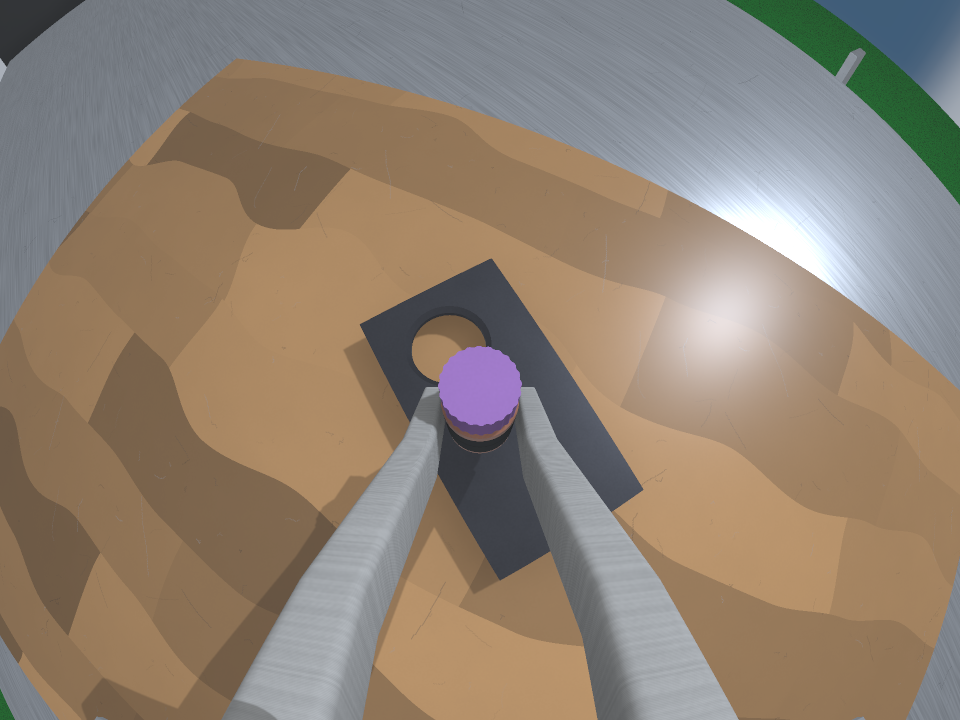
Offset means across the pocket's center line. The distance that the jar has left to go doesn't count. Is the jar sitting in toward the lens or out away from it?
in

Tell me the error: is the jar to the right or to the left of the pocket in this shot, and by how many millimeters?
To the right, 8 millimeters

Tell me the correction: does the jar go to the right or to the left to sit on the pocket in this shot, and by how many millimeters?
To the left, 8 millimeters
